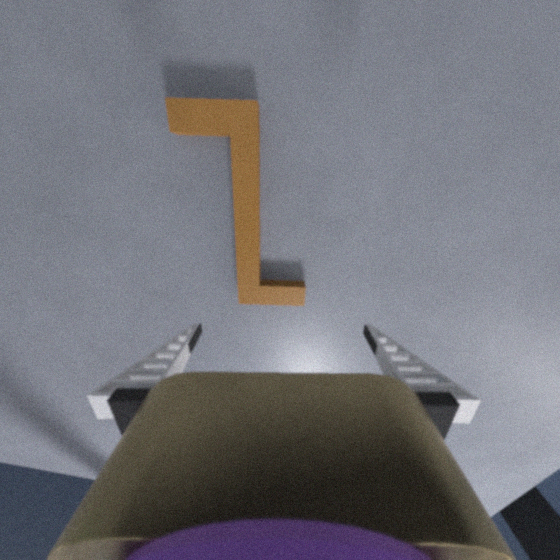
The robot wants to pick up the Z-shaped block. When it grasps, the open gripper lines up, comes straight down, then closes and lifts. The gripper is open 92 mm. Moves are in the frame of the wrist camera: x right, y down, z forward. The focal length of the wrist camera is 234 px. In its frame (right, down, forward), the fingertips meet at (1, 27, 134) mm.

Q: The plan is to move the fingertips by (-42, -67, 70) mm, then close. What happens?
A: It's held firmly, and lifts cleanly.

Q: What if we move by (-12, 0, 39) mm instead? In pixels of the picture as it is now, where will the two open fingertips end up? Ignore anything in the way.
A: (202, 316) and (327, 317)

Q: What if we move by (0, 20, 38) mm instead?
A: (219, 344) and (345, 345)

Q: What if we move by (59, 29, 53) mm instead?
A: (298, 350) and (414, 351)

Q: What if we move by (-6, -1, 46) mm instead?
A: (214, 314) and (334, 315)

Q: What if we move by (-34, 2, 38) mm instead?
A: (172, 320) and (297, 321)

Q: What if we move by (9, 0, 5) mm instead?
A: (219, 325) and (375, 326)

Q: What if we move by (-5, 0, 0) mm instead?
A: (193, 327) and (354, 328)

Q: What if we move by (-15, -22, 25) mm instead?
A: (192, 287) and (328, 288)
